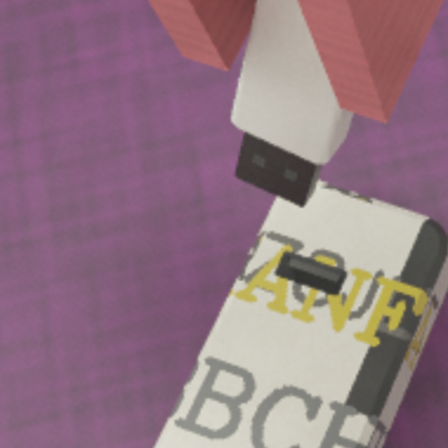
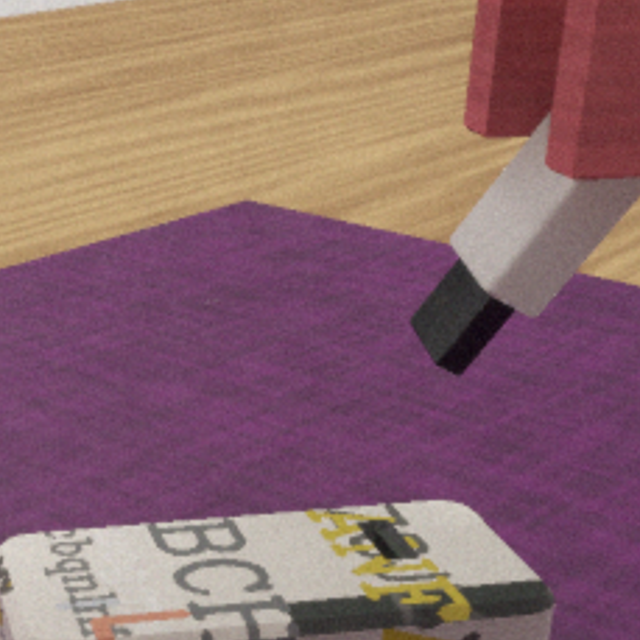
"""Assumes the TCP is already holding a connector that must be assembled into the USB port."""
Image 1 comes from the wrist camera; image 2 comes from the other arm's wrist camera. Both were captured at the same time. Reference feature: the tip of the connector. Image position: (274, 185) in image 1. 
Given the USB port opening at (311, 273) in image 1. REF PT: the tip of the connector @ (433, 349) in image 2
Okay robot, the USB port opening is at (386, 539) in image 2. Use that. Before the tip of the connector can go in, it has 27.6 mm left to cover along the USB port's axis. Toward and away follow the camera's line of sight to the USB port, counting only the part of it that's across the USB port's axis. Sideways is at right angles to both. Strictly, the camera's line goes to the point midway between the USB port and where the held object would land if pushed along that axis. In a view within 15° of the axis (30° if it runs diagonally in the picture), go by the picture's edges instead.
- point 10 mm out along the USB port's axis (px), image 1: (299, 254)
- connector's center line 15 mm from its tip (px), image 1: (292, 115)
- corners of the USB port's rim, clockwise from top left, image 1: (284, 249), (349, 271), (337, 297), (272, 274)
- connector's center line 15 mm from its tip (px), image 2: (505, 261)
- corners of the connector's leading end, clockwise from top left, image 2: (407, 320), (431, 333), (459, 378), (434, 365)
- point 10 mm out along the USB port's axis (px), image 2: (393, 475)
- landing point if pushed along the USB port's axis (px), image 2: (412, 528)
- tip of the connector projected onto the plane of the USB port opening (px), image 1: (309, 244)

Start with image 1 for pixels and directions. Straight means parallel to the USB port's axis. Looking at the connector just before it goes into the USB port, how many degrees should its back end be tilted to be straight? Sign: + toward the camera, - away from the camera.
+10°

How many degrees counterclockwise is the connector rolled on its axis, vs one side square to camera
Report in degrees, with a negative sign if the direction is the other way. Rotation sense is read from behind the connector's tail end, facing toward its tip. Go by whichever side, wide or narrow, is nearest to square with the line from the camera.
-15

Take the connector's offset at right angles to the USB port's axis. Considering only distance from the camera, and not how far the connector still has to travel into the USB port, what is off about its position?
It is too far from the camera

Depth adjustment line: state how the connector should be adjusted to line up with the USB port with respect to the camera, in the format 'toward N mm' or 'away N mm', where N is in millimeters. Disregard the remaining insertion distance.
toward 4.9 mm

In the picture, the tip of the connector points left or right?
left
